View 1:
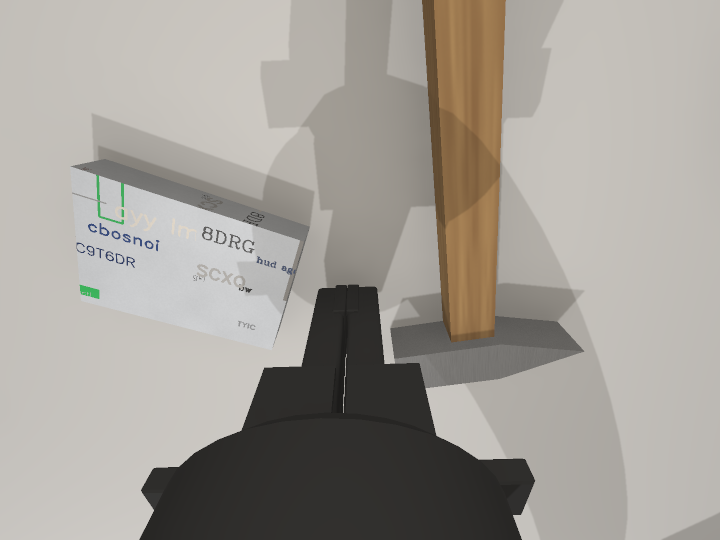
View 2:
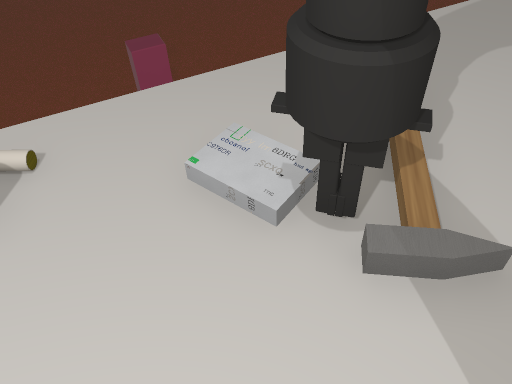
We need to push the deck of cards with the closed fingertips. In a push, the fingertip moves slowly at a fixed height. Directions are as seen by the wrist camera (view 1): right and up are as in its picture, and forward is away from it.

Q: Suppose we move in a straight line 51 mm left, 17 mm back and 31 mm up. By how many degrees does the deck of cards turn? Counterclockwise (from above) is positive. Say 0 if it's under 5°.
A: 27
